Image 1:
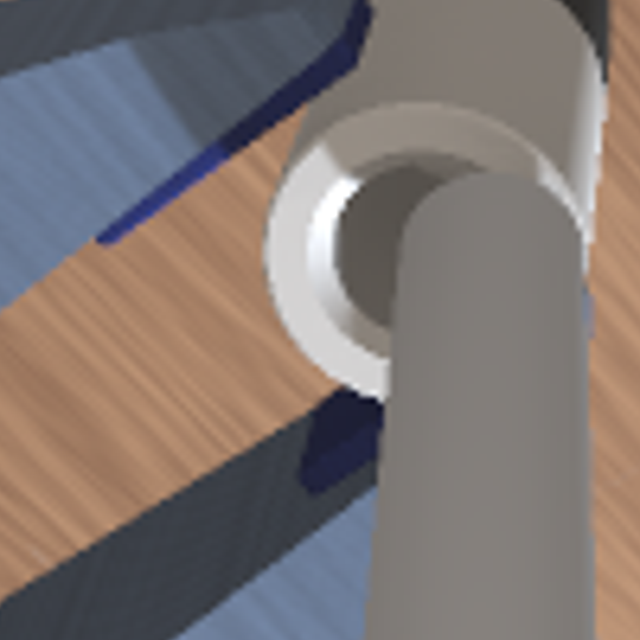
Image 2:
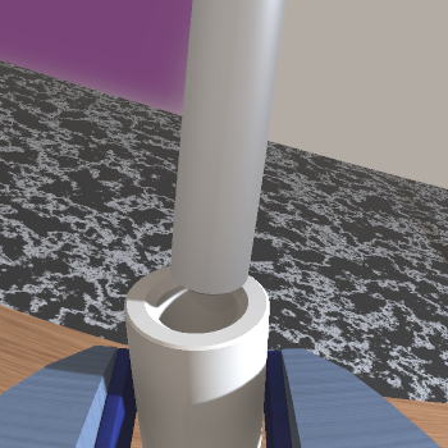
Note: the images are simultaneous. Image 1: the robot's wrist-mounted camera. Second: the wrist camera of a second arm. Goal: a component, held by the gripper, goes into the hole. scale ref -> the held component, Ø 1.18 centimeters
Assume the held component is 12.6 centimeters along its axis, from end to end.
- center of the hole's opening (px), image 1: (423, 260)
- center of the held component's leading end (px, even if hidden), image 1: (492, 247)
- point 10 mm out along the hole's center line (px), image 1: (407, 320)
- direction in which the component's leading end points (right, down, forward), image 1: [-0.02, -0.45, 0.89]
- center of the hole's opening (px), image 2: (196, 300)
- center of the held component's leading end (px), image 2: (208, 276)
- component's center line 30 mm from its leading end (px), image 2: (229, 89)
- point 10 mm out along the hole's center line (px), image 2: (195, 243)
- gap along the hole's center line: 1.1 mm
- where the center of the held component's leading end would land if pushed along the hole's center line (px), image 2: (208, 282)
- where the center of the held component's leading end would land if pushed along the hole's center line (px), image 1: (494, 240)
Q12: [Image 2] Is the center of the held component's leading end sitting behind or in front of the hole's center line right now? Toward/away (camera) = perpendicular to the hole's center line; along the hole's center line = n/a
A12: behind
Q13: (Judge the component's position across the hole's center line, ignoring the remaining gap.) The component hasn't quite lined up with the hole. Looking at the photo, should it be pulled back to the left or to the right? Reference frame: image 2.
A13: It should be pulled back to the left.
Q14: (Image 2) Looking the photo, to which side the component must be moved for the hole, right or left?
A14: Left
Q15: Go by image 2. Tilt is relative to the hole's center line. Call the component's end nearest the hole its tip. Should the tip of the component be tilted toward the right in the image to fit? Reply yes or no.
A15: yes
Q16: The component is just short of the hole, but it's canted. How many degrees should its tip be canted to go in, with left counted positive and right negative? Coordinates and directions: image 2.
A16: -6°
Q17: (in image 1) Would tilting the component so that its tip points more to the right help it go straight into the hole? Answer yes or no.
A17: yes
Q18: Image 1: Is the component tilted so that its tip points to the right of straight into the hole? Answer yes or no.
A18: no
